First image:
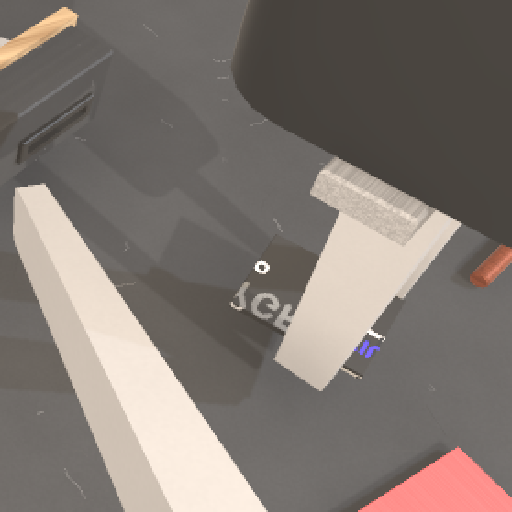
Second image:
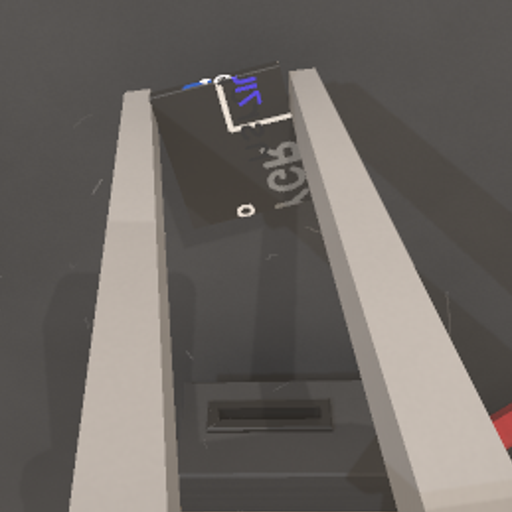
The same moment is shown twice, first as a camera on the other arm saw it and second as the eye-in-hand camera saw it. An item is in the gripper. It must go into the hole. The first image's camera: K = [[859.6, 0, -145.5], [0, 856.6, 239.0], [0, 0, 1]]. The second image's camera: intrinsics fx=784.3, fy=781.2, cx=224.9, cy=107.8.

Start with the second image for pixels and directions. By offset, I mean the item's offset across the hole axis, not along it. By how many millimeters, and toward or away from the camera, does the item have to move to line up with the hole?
2.2 mm toward the camera.
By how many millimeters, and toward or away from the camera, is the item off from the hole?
2.2 mm away from the camera.
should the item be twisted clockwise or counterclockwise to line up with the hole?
clockwise
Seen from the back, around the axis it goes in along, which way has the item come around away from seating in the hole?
Counterclockwise
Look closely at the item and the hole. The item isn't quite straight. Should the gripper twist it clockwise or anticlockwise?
clockwise
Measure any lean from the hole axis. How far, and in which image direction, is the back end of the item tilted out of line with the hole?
8.7° to the left
